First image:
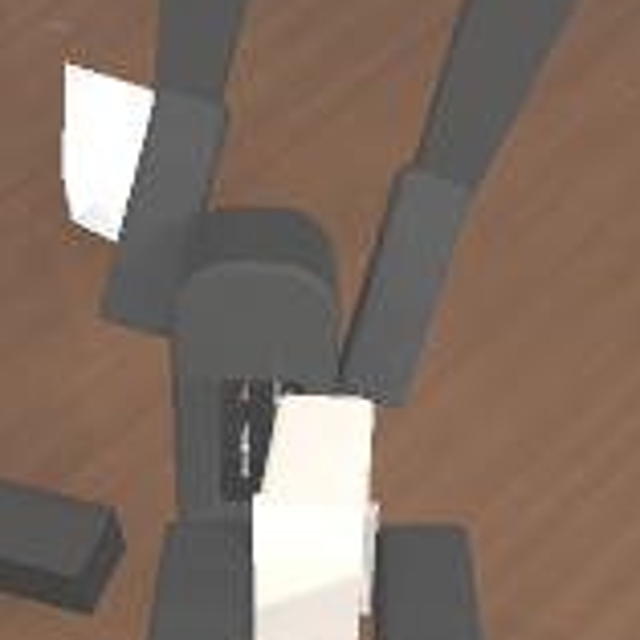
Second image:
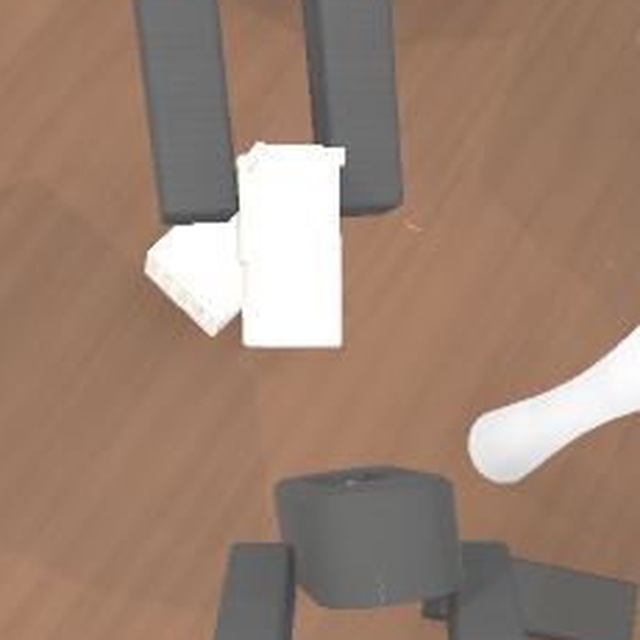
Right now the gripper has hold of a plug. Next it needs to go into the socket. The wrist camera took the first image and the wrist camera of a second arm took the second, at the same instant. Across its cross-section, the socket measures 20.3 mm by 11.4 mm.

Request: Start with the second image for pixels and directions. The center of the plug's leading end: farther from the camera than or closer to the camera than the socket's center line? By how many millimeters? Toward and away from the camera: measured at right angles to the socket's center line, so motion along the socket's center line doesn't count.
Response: 12.9 mm closer
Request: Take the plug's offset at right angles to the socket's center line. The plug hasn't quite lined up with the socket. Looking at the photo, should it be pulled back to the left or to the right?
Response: It should be pulled back to the right.
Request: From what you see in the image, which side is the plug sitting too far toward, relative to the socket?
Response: The left
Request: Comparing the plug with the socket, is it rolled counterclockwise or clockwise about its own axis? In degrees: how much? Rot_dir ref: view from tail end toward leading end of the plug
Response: 1° counterclockwise
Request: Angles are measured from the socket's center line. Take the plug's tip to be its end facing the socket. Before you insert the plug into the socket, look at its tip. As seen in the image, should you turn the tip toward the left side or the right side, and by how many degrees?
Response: The right side, 7 degrees
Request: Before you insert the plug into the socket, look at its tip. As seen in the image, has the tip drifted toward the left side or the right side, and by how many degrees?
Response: The left side, 7 degrees
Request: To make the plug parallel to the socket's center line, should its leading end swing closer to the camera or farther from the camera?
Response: closer
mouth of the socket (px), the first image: (260, 443)
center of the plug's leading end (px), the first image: (324, 468)
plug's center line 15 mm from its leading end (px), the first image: (314, 538)
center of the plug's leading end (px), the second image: (290, 346)
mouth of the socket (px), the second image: (344, 478)
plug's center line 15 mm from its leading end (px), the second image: (287, 235)
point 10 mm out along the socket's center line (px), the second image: (336, 416)
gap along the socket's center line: 21.0 mm
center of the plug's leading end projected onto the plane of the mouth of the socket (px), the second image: (310, 490)
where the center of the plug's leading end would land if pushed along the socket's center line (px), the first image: (321, 371)
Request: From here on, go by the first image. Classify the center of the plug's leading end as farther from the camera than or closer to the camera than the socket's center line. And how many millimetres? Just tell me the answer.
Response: 11.4 mm closer
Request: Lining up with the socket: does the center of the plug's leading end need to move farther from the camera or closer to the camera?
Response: farther
